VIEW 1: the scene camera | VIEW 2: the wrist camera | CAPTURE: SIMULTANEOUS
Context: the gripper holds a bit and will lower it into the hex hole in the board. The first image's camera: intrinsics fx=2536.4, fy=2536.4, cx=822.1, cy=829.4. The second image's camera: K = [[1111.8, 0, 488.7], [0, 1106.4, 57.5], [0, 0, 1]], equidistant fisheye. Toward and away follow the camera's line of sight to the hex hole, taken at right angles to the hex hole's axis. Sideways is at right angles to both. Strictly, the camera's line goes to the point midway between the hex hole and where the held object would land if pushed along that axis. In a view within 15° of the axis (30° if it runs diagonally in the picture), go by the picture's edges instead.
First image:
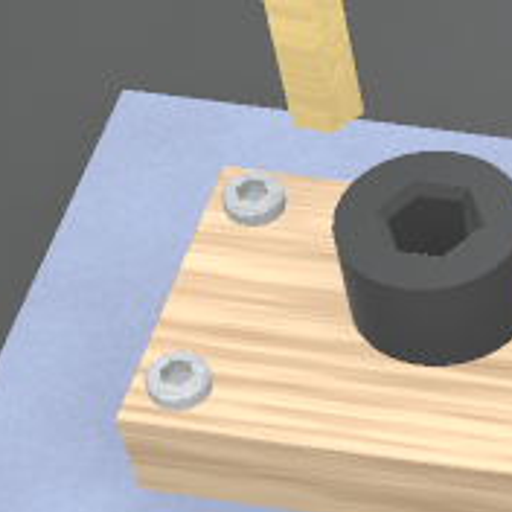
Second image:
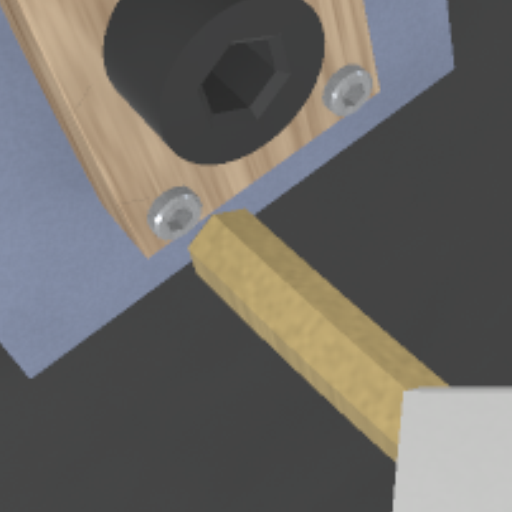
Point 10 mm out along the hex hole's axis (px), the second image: [304, 135]
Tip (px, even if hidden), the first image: [325, 108]
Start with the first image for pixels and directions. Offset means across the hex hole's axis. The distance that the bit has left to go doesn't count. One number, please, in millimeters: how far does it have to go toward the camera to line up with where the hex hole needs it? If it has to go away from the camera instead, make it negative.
+14.7 mm
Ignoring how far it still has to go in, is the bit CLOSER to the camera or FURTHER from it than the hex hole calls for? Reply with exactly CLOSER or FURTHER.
FURTHER
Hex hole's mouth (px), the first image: [429, 218]
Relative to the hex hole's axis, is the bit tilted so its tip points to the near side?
No
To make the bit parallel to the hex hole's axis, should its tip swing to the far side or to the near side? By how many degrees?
Near side, 3 degrees
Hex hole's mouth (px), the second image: [245, 82]
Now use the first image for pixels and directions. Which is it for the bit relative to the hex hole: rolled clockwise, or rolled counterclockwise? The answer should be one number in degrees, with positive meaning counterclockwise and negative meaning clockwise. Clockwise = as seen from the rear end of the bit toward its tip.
-5
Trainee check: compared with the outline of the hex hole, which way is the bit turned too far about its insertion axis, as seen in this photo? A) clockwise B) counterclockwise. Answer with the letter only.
A
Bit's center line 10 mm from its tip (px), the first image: [310, 36]
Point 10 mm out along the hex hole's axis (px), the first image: [416, 147]
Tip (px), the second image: [217, 238]
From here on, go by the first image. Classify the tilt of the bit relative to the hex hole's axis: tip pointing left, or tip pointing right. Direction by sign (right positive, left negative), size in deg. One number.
0
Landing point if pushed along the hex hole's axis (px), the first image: [331, 135]
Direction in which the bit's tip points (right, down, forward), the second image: [-0.72, -0.47, 0.51]
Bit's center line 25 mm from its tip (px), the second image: [376, 384]
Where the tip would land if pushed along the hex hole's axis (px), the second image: [198, 216]
